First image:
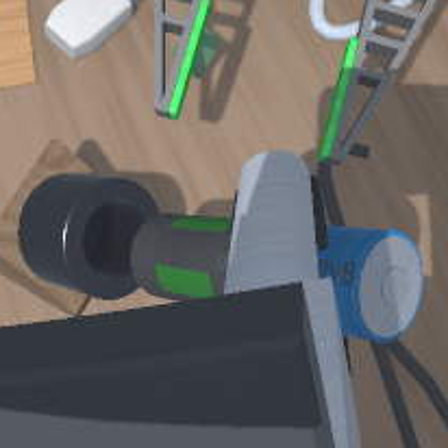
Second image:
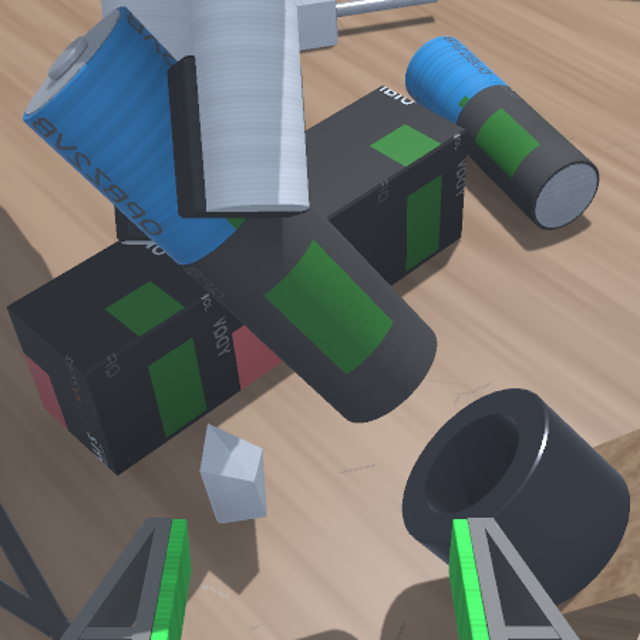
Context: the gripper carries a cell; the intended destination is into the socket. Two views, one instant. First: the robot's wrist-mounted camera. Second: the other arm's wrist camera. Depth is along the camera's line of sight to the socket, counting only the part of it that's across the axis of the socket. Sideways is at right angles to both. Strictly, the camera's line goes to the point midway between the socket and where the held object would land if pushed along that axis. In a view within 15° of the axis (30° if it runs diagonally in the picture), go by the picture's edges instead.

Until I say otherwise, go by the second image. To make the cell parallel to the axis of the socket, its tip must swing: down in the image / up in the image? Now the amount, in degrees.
up, 3°

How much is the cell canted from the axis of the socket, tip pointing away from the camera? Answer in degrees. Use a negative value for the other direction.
3

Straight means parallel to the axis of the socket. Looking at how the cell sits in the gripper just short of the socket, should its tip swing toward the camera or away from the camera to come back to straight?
Its tip should swing 3° toward the camera.

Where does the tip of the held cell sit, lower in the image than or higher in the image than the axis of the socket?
higher

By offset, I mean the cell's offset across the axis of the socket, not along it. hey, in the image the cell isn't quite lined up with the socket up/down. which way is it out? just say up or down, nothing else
up
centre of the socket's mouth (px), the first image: (116, 239)
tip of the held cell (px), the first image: (164, 255)
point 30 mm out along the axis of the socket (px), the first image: (188, 254)
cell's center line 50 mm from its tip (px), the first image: (312, 276)
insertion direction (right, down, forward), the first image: [-0.65, -0.03, 0.76]
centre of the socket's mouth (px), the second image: (470, 463)
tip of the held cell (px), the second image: (388, 374)
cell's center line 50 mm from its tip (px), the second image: (176, 165)
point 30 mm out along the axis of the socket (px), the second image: (355, 363)
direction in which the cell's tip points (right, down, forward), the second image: [0.65, 0.56, 0.51]
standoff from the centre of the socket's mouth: 23.5 mm
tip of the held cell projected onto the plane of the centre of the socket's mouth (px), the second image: (476, 452)
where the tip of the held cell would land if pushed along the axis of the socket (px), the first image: (109, 243)

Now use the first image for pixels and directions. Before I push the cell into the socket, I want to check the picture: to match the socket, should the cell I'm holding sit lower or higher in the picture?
higher
